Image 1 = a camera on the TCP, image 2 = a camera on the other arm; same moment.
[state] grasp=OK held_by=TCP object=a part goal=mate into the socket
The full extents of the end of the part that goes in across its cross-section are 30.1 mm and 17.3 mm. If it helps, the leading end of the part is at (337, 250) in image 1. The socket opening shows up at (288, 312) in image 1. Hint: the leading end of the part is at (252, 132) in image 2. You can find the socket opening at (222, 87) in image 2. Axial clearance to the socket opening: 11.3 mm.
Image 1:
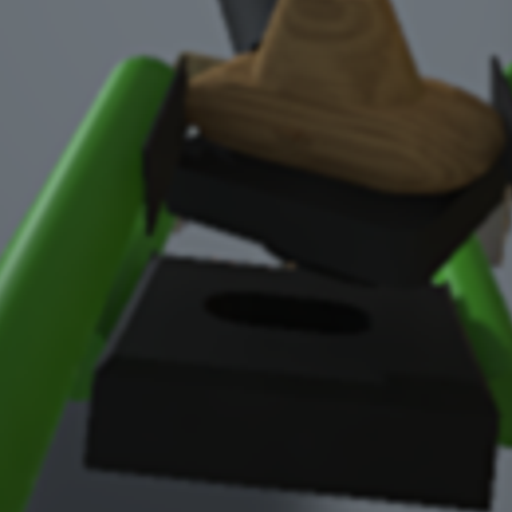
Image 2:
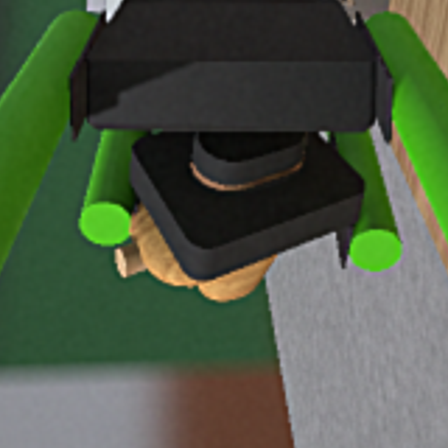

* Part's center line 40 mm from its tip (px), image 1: (336, 33)
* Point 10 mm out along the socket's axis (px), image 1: (294, 254)
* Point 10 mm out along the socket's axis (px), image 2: (222, 126)
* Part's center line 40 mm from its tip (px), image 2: (234, 256)
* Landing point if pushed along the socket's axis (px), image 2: (252, 88)
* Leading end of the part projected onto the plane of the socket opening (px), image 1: (330, 315)

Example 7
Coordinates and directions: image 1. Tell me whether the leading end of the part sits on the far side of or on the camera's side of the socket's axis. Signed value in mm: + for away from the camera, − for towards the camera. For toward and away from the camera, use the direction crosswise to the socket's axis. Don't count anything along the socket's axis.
0.9

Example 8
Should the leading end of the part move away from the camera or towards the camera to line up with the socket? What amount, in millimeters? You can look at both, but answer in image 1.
Towards, 0.9 mm

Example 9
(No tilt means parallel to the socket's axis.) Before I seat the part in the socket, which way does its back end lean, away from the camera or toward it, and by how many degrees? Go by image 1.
Toward the camera, by 15 degrees.

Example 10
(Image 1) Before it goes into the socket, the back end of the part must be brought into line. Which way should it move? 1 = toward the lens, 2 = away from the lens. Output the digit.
2

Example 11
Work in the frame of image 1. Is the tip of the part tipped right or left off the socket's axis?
Right

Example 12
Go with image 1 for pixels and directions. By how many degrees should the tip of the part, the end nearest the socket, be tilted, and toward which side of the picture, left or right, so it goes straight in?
6° to the left

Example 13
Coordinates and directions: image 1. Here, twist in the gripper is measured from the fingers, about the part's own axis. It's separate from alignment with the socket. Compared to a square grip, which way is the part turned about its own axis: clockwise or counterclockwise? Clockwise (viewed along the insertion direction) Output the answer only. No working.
Clockwise

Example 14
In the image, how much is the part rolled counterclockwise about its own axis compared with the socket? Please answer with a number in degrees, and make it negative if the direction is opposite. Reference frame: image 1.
-31

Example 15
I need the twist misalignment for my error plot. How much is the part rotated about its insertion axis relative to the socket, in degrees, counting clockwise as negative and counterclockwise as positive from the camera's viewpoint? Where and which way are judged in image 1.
-31°

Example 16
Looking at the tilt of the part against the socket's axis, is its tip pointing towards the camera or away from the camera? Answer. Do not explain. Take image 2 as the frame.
Towards

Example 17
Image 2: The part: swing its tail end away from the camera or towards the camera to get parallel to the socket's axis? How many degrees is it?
Towards, 15 deg
